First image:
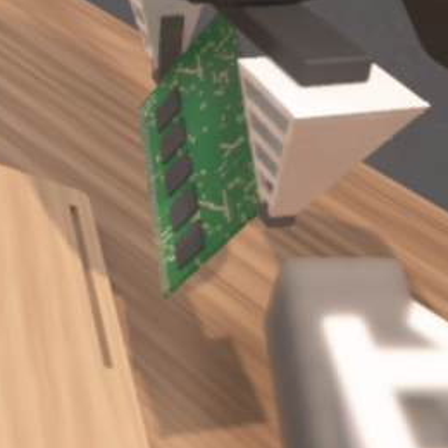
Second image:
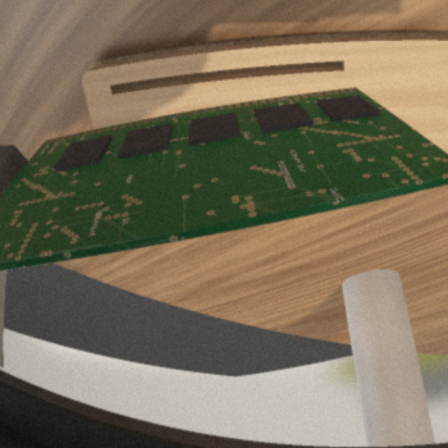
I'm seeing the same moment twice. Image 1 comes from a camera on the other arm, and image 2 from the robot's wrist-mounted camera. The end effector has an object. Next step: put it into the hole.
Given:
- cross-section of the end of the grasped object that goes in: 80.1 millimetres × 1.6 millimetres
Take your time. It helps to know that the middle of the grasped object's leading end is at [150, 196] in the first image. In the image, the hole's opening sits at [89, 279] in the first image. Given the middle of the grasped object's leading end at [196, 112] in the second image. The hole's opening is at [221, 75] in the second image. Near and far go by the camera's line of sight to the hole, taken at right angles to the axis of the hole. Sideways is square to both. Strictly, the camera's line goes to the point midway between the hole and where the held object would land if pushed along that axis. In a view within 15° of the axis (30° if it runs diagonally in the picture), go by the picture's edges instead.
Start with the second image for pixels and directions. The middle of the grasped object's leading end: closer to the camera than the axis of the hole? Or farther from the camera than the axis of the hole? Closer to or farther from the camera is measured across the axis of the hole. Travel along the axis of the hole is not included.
closer

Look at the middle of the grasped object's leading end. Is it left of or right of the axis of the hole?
left

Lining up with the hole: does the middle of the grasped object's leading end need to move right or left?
right

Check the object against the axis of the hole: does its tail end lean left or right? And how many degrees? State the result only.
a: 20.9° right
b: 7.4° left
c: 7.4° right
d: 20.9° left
c

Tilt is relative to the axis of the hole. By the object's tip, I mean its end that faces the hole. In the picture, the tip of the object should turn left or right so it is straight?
right

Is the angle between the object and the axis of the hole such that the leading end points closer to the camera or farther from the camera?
farther

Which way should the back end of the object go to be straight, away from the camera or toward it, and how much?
Away from the camera, 8.1 degrees.
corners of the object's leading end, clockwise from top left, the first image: [137, 113], [141, 114], [165, 293], [161, 292]
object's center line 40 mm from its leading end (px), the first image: [228, 113]
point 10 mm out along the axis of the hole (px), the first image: [103, 259]
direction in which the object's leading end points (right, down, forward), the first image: [-0.50, 0.50, 0.70]
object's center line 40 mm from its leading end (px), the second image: [193, 196]
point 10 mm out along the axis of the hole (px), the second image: [216, 84]
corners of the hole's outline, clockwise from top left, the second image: [109, 85], [343, 60], [343, 70], [112, 94]
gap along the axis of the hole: 39.0 mm
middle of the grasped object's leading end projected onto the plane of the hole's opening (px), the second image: [220, 69]
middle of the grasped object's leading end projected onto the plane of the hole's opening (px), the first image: [94, 280]
